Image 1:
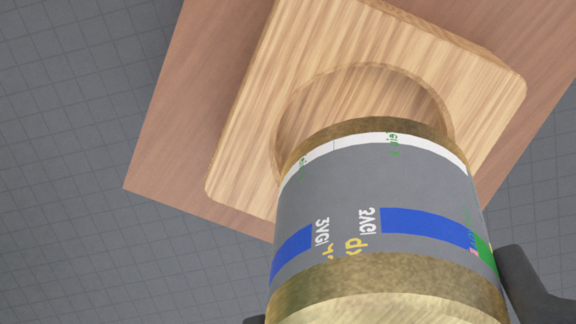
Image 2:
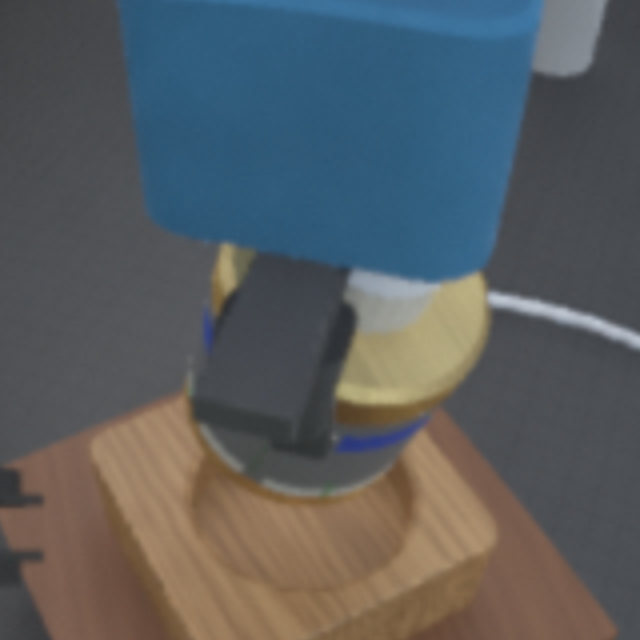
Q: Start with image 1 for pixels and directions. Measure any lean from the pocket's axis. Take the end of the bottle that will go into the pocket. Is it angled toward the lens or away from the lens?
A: Toward the lens
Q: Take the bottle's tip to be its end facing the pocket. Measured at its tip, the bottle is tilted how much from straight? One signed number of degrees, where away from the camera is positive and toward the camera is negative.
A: -16°
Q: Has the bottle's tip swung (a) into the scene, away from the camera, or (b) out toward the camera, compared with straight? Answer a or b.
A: b
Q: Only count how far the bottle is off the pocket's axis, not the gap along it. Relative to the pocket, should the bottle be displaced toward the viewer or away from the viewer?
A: Away from the viewer
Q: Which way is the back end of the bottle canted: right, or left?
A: It's canted left.
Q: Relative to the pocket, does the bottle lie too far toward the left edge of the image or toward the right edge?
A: It lies too far toward the right edge.
